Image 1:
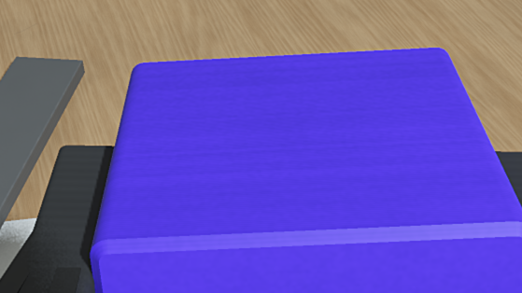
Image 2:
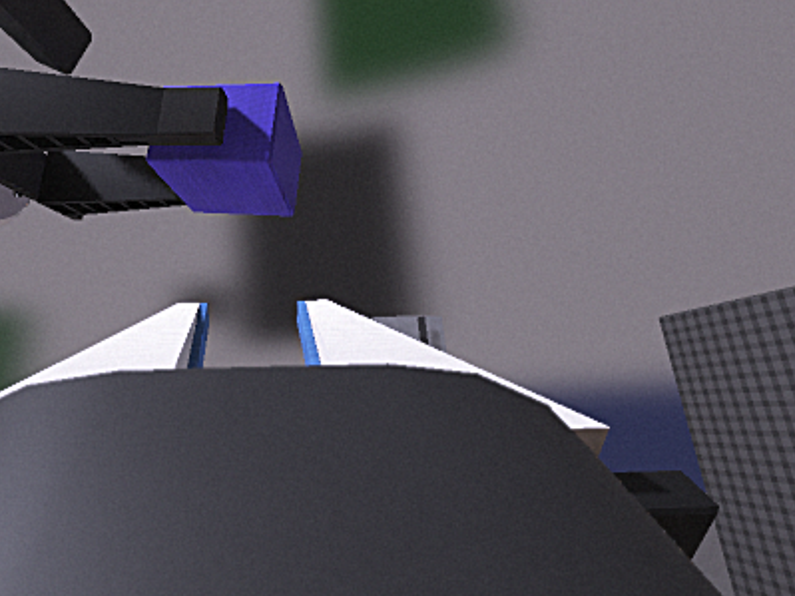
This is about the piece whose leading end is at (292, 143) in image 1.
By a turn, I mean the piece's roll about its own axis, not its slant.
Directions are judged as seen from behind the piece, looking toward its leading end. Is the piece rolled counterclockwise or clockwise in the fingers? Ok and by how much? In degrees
Counterclockwise, 4°
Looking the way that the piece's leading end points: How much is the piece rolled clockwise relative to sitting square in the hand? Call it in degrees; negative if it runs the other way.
-4
